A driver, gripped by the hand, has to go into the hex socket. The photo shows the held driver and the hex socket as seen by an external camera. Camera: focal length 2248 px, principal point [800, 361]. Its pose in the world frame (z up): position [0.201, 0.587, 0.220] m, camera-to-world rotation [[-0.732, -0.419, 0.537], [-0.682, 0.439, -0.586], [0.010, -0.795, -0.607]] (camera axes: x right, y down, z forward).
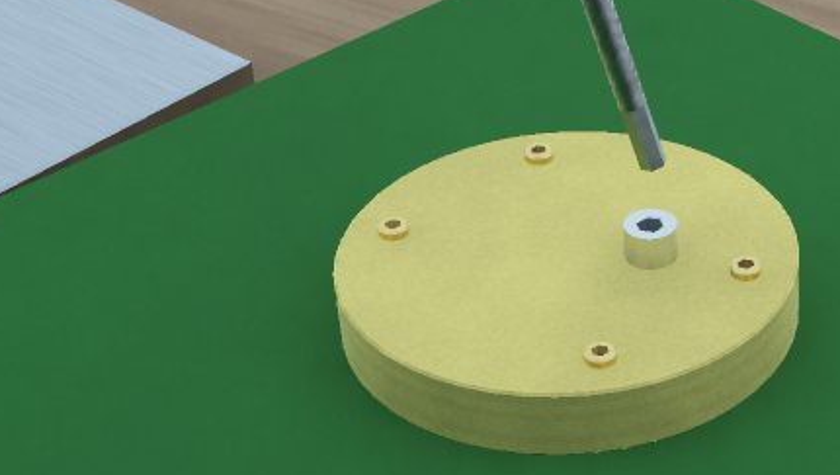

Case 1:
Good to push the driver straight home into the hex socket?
Not yet. Tilt the driver's top 14° right, pivoting on its tip. Roll it 19° counterclockwise, as seen from its top. Move the driver 0.8 mm left and 25.8 mm to the far side. Then slide it straight in.

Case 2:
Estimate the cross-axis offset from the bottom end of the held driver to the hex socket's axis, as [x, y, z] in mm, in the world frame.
[19.4, -17.0, 0.0]

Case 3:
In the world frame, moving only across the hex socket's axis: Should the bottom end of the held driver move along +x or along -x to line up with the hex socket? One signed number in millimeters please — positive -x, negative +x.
-19.4
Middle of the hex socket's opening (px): [650, 223]
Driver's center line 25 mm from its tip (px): [599, 6]
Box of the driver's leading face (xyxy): [641, 157, 665, 172]
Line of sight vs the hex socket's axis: 56°
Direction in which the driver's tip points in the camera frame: [0.24, 0.75, 0.61]
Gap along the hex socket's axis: 26.7 mm
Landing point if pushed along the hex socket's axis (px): [659, 325]
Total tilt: 14°
